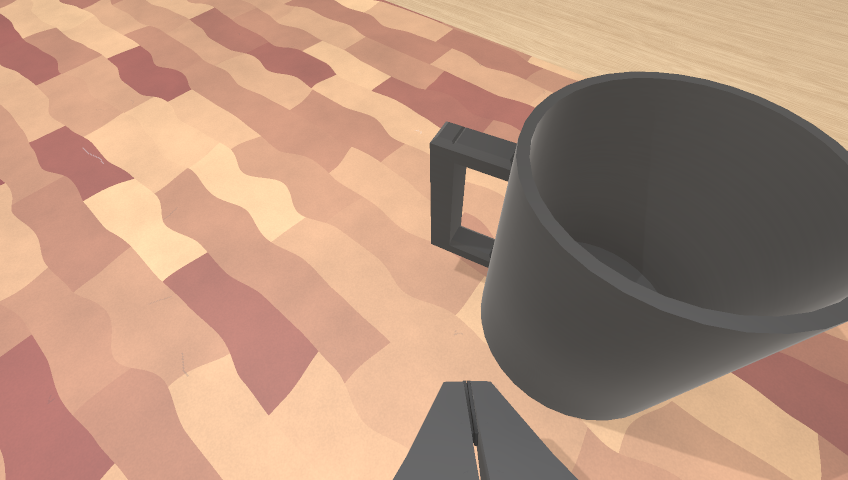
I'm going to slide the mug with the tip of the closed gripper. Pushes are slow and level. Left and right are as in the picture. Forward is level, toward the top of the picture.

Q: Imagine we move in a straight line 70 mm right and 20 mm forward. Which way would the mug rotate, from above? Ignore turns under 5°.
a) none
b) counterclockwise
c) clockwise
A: b
